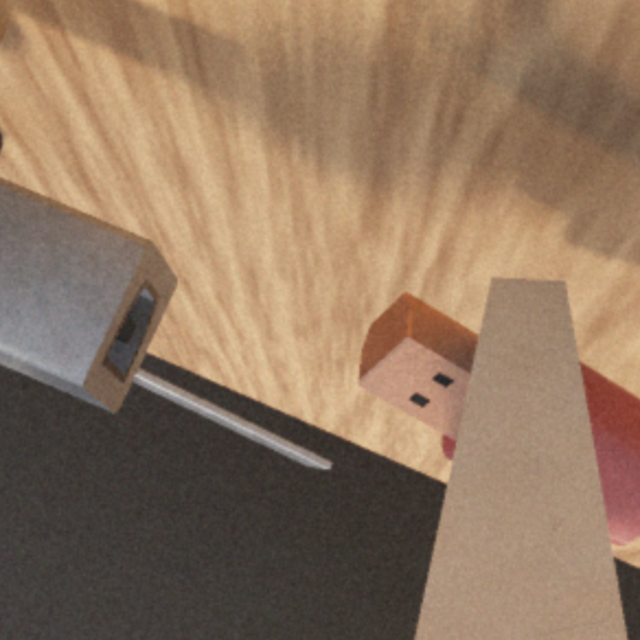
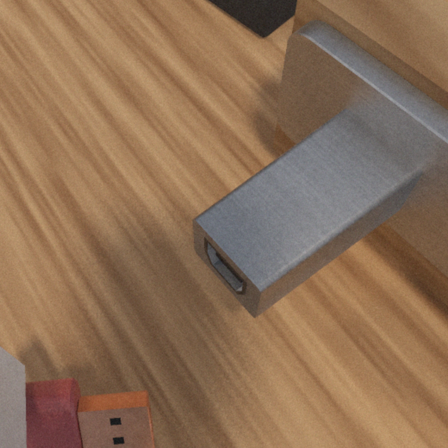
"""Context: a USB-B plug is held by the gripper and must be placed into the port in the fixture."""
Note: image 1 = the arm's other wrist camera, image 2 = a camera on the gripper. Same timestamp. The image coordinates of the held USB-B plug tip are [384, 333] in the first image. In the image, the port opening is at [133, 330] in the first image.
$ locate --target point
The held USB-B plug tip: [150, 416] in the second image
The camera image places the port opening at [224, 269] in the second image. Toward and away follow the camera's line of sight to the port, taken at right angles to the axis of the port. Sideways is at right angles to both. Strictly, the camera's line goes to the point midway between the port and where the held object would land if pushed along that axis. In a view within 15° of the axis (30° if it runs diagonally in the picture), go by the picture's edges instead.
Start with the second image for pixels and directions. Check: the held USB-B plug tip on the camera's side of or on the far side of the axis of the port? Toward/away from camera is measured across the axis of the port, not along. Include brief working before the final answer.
The second image: tip at [150, 416], port at [224, 269]
The first image: tip at [384, 333], port at [133, 330]
Let g be the gap along the axis, d the offset away from the second image's camera, and s the offset downward in the second image
s ≈ 11.9 mm
In the second image it looks 25.0 mm out along the axis: 0.97 g + 0.23 d - 0.01 s = 25.0
In the first image it looks -8.9 mm across the axis (down is positive): -0.95 d - 0.33 s = -8.9
Solving: g = 24.7 mm, d = 5.2 mm
Answer: far side

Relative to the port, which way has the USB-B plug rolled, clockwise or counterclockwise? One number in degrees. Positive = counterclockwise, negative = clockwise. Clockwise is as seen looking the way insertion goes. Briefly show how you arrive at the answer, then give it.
Across its tip, its midline runs from [147, 394] to [154, 437]
Matched to the port, that would run from [147, 391] to [153, 441]
So it's rolled about 39° clockwise
Answer: -39

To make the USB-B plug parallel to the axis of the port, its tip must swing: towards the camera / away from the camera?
away
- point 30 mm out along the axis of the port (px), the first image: [407, 447]
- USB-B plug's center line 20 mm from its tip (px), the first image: [547, 429]
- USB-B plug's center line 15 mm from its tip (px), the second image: [64, 423]
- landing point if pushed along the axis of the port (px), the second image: [264, 330]
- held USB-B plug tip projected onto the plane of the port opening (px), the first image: [145, 233]

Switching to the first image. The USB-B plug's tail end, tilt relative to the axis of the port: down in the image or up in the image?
down

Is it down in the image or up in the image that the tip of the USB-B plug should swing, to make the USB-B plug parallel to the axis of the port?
down
